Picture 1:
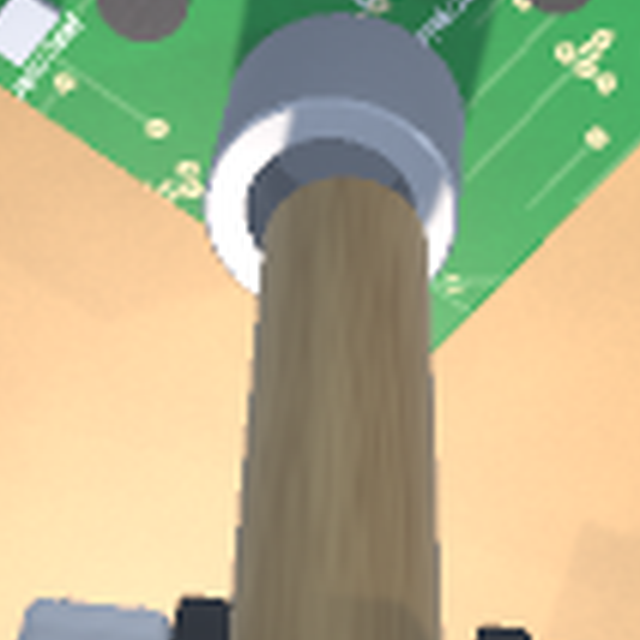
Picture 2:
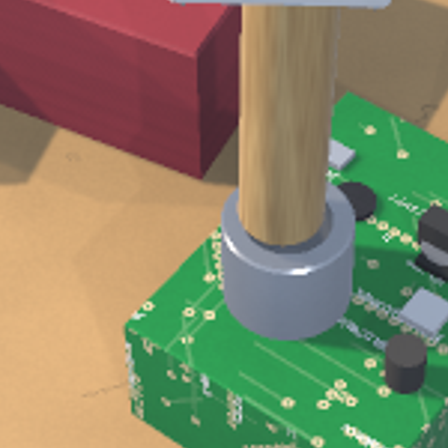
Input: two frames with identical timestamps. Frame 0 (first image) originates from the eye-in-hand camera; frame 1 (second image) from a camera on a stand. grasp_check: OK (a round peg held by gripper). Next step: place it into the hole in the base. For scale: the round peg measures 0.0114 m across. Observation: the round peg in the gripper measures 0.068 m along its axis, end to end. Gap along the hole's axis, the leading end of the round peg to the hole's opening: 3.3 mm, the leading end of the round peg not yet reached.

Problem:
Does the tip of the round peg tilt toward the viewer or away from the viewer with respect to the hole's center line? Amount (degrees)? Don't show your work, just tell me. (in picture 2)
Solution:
away, 3°
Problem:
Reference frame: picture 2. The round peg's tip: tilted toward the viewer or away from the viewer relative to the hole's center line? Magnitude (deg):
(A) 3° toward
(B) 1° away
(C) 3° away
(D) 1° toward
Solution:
C
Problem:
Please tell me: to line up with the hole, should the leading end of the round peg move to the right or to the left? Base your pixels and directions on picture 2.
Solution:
right
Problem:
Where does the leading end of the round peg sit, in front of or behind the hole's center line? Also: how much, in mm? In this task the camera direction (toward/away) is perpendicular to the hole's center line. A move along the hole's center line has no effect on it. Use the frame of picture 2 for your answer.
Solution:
in front, 1.3 mm
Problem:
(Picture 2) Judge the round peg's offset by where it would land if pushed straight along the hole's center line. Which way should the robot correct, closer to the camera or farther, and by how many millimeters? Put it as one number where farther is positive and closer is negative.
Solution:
+1.3 mm
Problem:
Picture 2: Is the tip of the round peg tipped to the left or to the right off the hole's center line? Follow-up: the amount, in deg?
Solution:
left, 1°
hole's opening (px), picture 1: (330, 214)
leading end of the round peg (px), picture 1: (345, 249)
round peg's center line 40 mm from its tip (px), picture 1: (336, 598)
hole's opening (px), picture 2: (287, 218)
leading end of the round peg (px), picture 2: (281, 210)
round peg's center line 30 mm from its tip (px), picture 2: (288, 60)
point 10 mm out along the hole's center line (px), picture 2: (288, 169)
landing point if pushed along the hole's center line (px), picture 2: (281, 226)
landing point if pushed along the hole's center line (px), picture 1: (348, 226)
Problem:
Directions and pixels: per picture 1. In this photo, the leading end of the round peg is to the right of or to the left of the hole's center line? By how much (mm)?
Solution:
right, 1.4 mm
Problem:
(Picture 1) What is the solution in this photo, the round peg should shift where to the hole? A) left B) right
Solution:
A
